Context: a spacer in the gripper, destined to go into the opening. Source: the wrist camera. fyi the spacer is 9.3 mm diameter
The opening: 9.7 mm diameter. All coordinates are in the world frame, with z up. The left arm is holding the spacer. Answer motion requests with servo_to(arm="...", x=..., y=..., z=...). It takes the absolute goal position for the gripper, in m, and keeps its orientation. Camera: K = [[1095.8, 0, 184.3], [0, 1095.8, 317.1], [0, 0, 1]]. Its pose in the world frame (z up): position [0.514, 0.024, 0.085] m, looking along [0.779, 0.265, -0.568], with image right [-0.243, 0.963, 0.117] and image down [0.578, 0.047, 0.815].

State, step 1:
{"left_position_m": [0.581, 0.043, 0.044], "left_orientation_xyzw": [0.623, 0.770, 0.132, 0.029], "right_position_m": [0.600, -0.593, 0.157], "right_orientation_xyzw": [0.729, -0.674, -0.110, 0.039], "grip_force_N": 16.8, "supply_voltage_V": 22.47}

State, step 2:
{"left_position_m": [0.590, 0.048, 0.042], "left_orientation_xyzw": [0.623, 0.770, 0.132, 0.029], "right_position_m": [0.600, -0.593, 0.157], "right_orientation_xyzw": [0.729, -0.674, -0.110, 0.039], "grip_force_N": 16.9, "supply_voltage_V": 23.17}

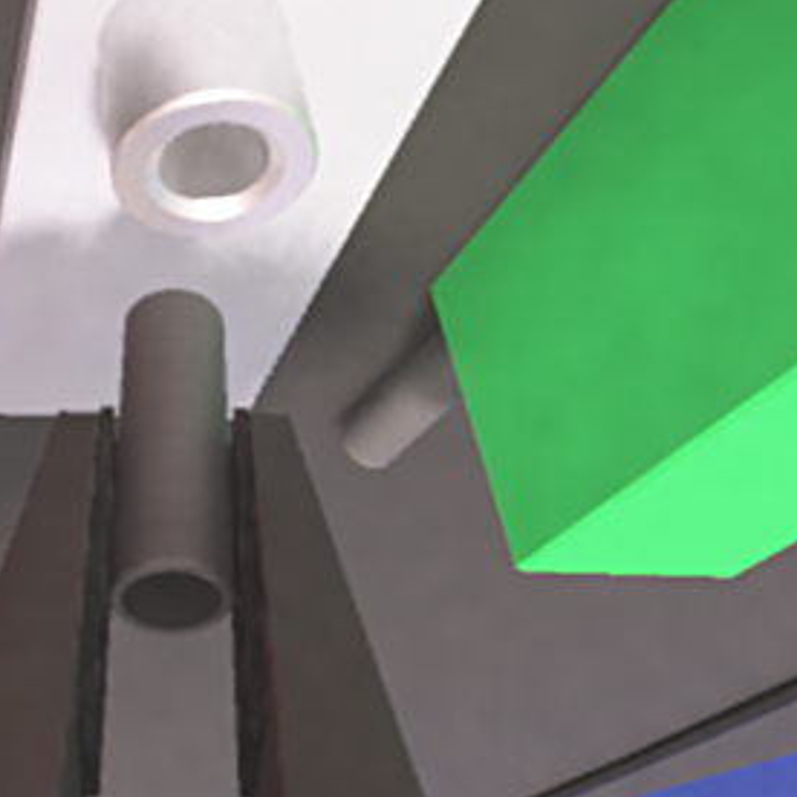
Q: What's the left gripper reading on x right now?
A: 0.590 m

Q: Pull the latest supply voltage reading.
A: 23.17 V

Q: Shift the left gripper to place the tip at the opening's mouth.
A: servo_to(arm="left", x=0.574, y=0.048, z=0.037)
